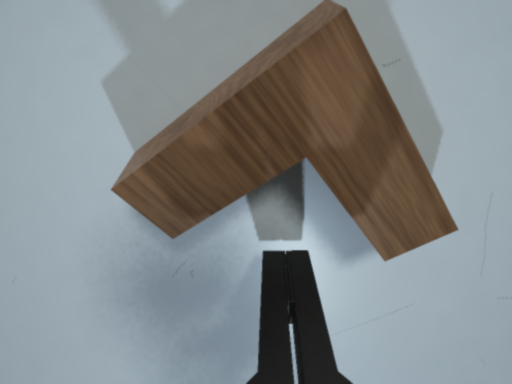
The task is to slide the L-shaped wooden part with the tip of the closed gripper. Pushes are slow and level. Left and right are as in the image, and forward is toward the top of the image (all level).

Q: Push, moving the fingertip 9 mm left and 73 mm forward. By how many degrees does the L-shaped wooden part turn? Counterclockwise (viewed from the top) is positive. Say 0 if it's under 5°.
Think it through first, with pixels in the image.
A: The push goes from [284, 262] to [264, 51].
In the image, it goes mostly up.
The center of mass is at [299, 151].
The push's line passes left of the center of mass.
Pushing up, left of the center of mass, turns it clockwise.
Answer: -37
